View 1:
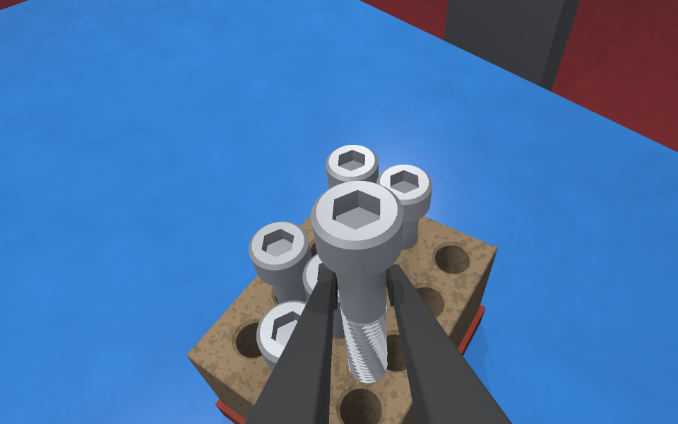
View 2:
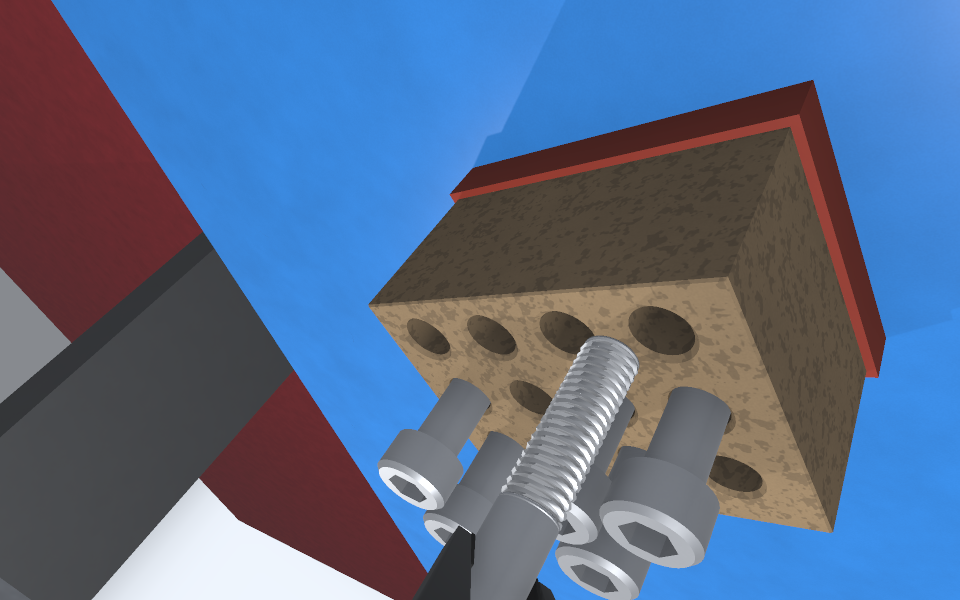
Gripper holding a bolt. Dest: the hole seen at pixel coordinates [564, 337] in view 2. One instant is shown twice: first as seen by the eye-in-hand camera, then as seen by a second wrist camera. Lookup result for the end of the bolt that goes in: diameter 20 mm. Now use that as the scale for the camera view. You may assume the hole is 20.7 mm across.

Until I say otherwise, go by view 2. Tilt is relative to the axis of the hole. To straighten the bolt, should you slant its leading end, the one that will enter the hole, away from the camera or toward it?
away

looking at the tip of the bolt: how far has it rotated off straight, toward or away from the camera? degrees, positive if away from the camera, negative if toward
-2.3°

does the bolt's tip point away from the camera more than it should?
no

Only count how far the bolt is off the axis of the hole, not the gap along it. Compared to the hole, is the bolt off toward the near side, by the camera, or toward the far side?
Toward the near side, 5 mm.

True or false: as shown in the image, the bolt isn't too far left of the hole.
True

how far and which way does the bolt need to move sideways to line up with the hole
16 mm left

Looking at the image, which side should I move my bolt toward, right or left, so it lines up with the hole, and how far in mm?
Left, 16 mm
